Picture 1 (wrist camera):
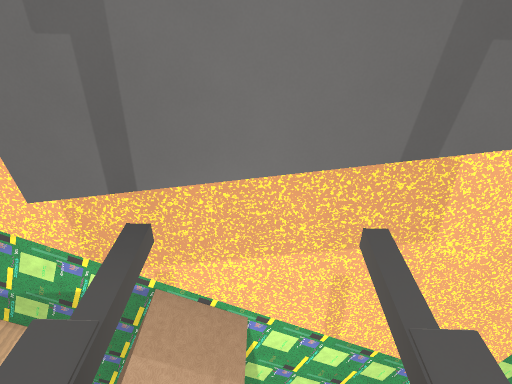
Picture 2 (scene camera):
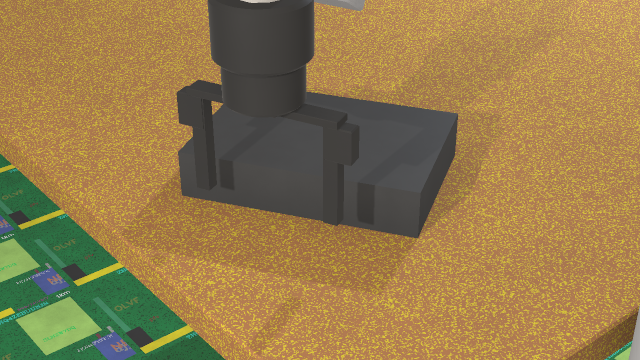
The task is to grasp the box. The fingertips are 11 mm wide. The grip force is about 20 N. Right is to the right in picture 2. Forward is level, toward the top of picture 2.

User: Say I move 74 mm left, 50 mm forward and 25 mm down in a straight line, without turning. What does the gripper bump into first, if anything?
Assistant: Nothing
